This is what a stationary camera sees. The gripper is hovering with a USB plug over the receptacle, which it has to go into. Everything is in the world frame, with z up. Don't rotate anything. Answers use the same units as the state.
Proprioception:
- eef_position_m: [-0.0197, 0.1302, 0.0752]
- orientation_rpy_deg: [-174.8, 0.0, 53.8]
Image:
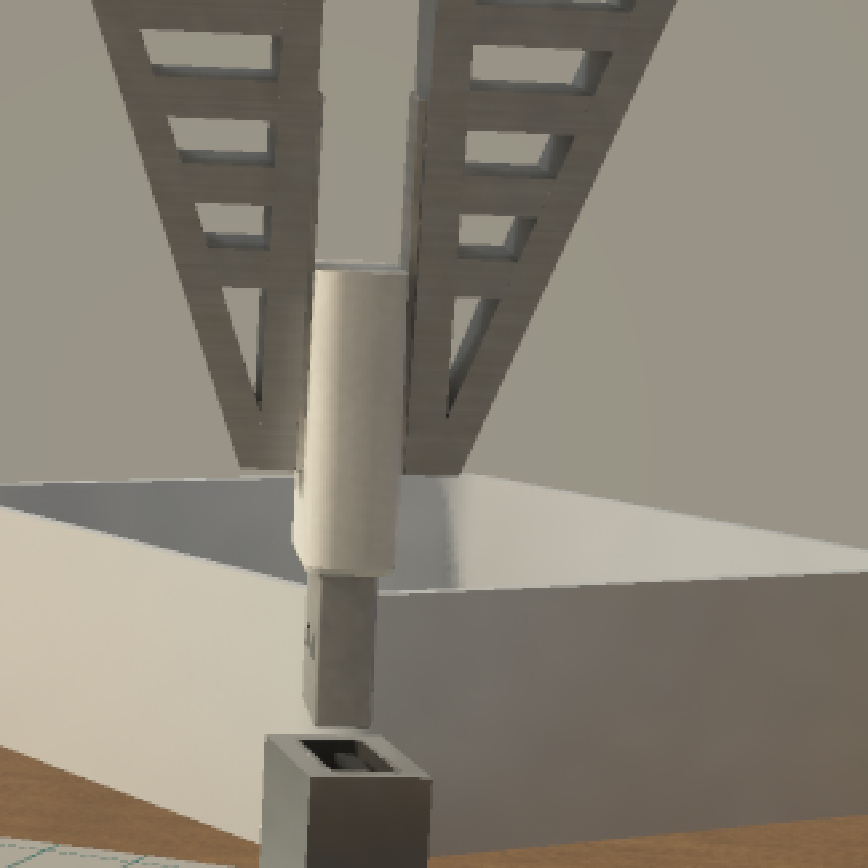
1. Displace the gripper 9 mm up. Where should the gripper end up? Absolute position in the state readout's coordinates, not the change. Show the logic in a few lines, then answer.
Now at [-0.0197, 0.1302, 0.0752]
Move by [0.0000, 0.0000, 0.0090]
x: -0.0197 + 0.0000 = -0.0197
y: 0.1302 + 0.0000 = 0.1302
z: 0.0752 + 0.0090 = 0.0842
So: [-0.0197, 0.1302, 0.0842]
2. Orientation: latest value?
[-174.8, 0.0, 53.8]
